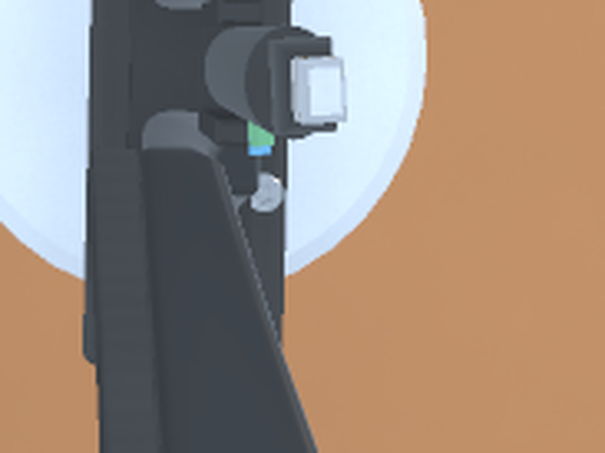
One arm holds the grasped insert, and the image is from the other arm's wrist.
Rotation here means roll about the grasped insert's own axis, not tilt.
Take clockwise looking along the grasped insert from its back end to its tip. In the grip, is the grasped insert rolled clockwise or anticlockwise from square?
Clockwise
